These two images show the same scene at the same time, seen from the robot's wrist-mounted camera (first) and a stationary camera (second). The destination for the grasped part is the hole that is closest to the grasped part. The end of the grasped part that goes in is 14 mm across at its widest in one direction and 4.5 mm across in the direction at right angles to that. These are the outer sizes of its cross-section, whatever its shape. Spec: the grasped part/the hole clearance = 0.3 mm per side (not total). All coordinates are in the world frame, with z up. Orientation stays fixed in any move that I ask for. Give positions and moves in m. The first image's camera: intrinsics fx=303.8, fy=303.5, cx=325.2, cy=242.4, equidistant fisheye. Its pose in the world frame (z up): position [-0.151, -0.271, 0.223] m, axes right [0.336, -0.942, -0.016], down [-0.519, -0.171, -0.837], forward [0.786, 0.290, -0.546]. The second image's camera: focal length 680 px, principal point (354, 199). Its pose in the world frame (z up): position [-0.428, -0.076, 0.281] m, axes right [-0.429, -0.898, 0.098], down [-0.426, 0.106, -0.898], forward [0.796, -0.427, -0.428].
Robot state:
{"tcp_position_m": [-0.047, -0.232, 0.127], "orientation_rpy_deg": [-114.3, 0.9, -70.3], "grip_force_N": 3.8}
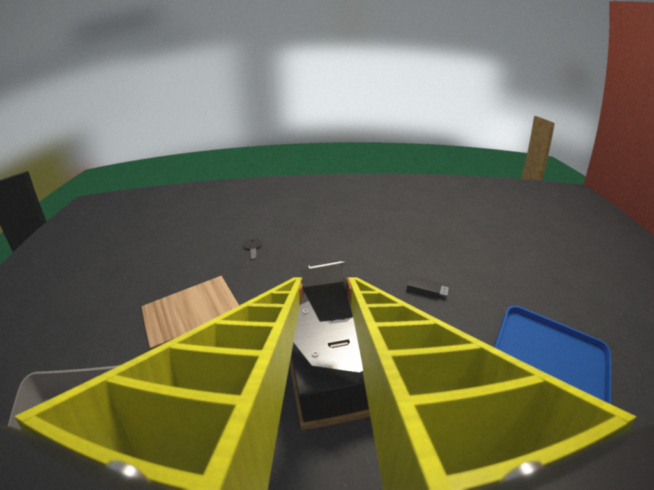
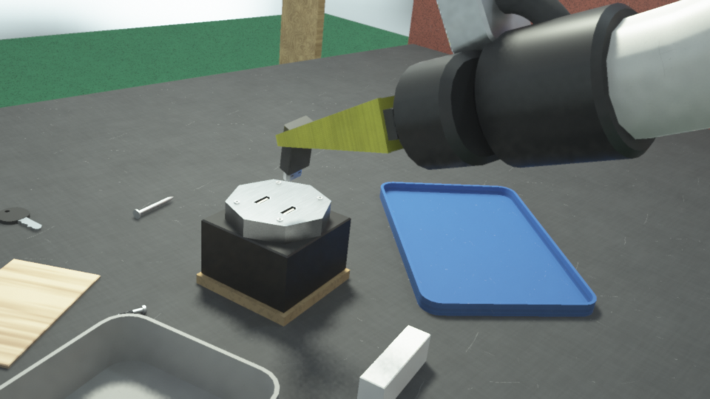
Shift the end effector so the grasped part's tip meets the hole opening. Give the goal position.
[-0.044, -0.232, 0.100]
